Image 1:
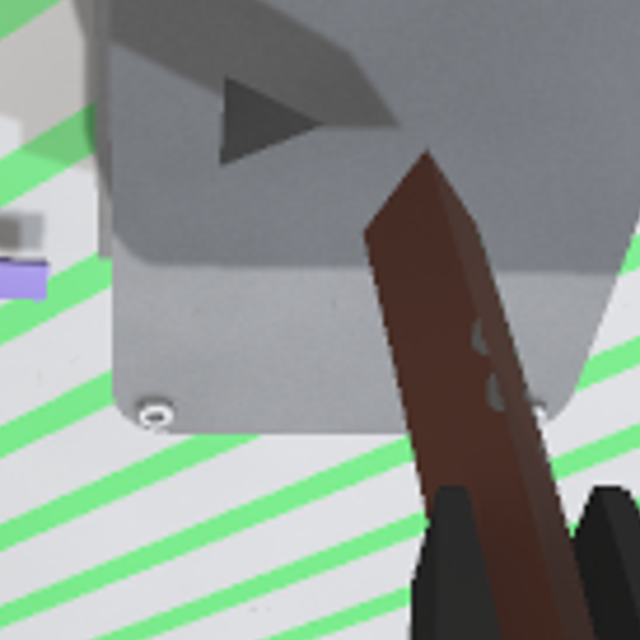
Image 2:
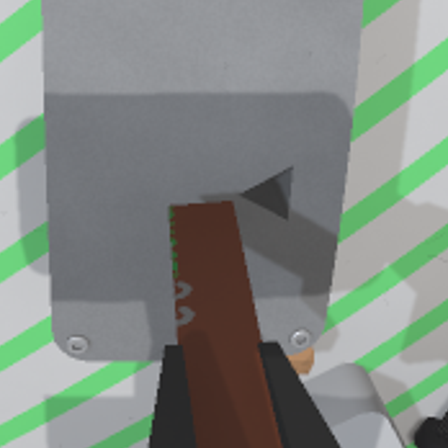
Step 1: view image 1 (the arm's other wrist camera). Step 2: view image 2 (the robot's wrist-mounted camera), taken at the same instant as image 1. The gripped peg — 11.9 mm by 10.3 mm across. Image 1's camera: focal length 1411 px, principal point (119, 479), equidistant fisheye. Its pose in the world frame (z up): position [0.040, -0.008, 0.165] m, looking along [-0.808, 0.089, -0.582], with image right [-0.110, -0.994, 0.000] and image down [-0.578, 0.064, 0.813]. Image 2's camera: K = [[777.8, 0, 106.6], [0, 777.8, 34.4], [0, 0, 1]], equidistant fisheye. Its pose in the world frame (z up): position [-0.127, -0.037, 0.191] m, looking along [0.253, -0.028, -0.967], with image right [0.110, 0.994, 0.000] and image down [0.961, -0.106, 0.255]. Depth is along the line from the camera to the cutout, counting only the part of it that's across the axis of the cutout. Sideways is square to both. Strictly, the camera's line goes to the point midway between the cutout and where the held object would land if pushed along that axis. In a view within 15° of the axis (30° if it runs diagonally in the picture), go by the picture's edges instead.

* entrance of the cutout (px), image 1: (256, 123)
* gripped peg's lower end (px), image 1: (421, 201)
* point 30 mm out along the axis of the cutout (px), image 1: (278, 341)
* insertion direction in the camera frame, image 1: [0.00, -0.81, 0.58]
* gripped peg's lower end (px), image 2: (201, 218)
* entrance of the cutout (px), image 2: (273, 193)
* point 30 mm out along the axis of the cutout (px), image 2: (307, 272)
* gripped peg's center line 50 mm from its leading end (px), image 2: (226, 414)
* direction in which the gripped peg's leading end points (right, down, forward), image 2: [0.03, -0.32, 0.95]
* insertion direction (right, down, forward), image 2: [0.00, -0.25, 0.97]
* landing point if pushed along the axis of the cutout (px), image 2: (195, 192)
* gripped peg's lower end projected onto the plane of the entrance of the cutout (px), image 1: (406, 131)

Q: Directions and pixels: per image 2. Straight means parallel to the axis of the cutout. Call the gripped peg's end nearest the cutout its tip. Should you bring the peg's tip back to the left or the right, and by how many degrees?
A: The left, 3.1°

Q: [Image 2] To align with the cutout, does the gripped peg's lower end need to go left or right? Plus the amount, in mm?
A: right, 15 mm

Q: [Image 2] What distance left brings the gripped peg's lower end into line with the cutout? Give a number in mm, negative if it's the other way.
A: -15

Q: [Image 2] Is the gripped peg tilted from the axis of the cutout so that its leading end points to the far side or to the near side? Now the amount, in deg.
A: near side, 3.0°

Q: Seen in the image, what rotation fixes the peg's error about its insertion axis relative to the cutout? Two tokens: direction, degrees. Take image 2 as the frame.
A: anticlockwise 25.0

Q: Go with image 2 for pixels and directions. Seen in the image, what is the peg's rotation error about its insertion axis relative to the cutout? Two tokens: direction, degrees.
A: clockwise 25.0

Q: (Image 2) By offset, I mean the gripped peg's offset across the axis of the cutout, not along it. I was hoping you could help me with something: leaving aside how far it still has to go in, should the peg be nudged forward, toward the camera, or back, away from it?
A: back

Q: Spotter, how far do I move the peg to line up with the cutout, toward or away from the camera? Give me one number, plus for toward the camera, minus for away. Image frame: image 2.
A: -6 mm

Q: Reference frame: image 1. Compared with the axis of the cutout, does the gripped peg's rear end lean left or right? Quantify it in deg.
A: right, 2.7°

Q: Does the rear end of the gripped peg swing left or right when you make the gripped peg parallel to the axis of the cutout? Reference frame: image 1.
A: left
